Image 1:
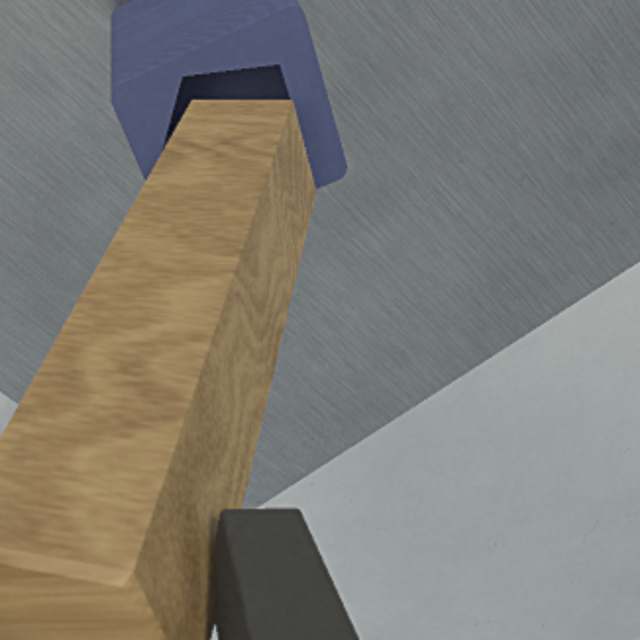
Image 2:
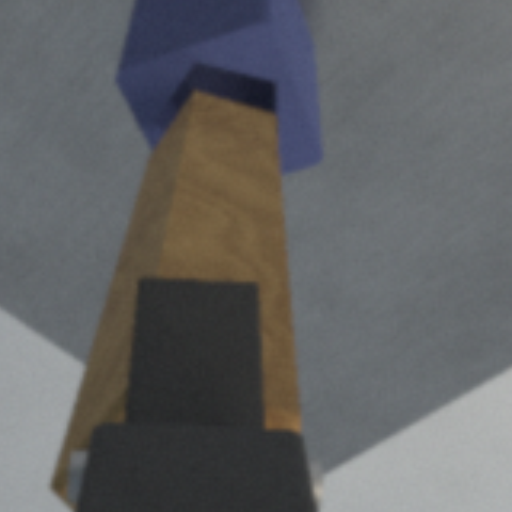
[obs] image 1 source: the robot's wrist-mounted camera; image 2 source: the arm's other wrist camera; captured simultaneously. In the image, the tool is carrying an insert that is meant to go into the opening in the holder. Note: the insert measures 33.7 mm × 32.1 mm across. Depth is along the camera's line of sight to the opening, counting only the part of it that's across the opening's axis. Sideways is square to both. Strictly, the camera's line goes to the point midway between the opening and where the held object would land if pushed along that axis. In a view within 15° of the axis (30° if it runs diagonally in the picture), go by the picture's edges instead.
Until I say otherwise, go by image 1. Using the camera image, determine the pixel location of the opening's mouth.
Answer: [230, 134]
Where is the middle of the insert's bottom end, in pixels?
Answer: [240, 163]
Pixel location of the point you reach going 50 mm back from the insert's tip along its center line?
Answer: [195, 273]
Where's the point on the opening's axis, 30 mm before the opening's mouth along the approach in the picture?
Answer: [245, 189]
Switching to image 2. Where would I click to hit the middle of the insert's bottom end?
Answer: [219, 154]
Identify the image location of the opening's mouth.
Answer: [221, 119]
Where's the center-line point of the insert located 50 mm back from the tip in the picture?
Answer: [212, 230]
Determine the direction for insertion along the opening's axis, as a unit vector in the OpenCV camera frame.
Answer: [0.01, -0.62, 0.79]
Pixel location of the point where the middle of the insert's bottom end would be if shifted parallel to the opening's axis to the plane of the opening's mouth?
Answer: [221, 120]
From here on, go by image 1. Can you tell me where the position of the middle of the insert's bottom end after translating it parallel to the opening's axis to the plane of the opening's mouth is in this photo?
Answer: [232, 134]
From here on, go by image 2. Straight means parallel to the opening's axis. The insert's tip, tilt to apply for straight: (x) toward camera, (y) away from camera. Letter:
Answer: x
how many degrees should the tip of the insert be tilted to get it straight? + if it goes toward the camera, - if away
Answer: +15.3°
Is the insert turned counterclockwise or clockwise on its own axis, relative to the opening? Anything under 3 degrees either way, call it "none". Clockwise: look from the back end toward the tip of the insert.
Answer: none
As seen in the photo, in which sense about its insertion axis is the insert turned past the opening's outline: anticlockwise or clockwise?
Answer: clockwise
